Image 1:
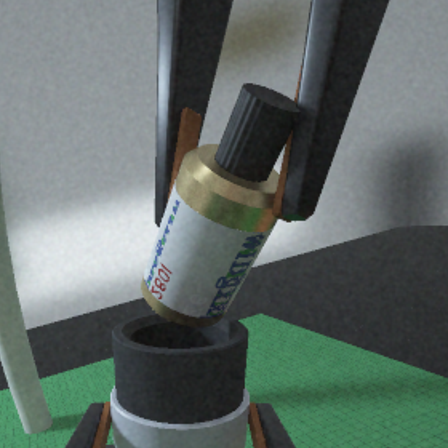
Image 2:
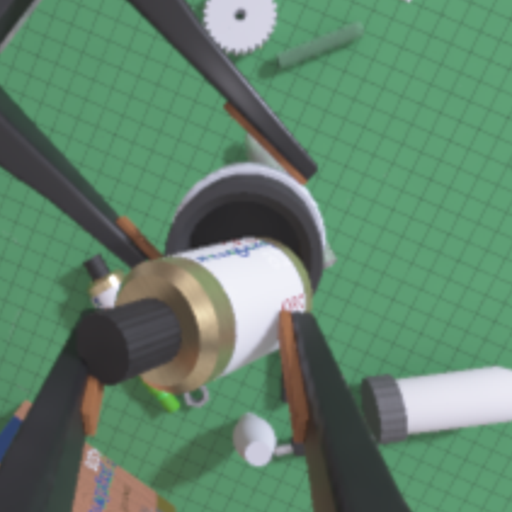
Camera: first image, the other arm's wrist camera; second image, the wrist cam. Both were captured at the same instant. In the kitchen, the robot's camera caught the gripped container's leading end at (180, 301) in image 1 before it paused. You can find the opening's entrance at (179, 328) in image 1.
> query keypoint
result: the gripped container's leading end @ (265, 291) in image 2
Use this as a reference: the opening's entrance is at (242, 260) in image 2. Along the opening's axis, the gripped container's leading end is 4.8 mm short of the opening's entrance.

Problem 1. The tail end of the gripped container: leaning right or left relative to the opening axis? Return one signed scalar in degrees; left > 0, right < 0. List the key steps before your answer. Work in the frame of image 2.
Leading end at (265, 291)
30 mm back along its center line: (170, 325)
If it were straight, that would be at (263, 342)
The difference has a component of 95.3 px left
At about 6.29 px/mm, that's 95.3 / 6.29 = 15.2 mm
Its tail end leans asin(15.2 / 30) = 30° that way, so its leading end points right
=> 30
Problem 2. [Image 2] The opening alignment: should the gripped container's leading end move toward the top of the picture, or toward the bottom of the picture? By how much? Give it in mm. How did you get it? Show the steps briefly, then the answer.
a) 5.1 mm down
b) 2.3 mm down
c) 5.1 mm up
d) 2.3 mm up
Leading end at (265, 291), opening at (242, 260)
Gap along the axis ≈ 4.8 mm
Pushed straight in, it lands at (265, 285)
Its miss has a component of 24.0 px toward the bottom of the picture
Scale that way ≈ 4.71 px/mm
Offset = 24.0 / 4.71 = 5.1 mm
=> c
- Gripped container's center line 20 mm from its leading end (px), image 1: (212, 232)
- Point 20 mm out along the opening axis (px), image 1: (180, 242)
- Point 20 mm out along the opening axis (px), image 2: (237, 284)
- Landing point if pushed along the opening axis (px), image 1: (180, 320)
